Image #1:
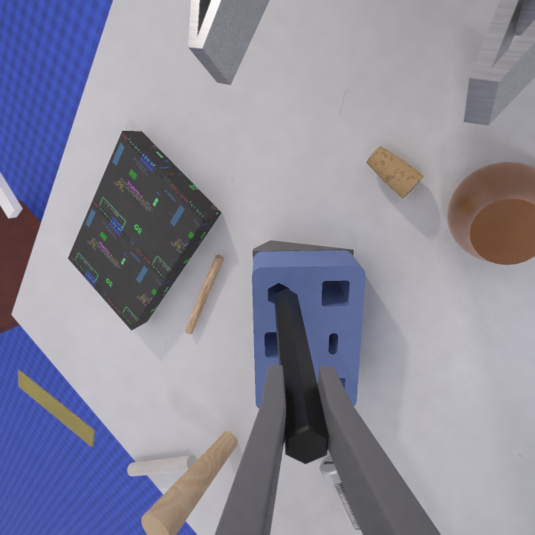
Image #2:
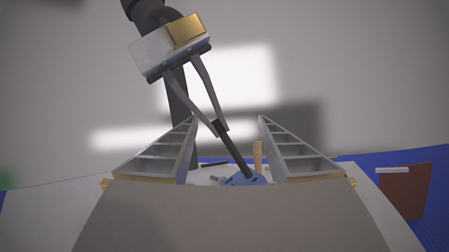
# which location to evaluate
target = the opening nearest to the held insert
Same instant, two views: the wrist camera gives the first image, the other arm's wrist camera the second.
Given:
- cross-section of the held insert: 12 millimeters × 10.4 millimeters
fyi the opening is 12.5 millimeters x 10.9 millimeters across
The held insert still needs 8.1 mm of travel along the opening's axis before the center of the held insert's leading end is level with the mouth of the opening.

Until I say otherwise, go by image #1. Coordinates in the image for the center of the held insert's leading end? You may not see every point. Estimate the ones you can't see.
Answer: (285, 299)
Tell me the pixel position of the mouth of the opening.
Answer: (278, 294)
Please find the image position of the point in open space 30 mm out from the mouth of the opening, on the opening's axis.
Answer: (281, 321)
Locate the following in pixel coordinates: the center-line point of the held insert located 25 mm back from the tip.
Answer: (289, 323)
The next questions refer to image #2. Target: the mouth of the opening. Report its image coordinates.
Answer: (254, 179)
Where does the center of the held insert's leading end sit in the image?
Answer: (249, 176)
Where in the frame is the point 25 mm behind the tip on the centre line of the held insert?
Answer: (240, 162)
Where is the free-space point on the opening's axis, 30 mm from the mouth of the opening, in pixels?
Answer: (243, 162)
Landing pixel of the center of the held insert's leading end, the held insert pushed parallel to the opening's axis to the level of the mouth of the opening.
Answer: (252, 181)
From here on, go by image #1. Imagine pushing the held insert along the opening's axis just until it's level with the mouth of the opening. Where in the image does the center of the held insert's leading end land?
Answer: (284, 293)
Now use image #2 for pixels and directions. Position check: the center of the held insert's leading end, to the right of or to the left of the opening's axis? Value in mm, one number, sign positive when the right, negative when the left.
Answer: -2.9
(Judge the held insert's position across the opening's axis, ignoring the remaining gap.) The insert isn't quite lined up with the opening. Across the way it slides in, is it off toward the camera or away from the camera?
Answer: toward
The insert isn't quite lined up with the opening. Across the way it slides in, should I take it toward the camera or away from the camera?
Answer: away
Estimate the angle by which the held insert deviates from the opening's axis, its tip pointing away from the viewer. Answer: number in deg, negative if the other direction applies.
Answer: 0.0
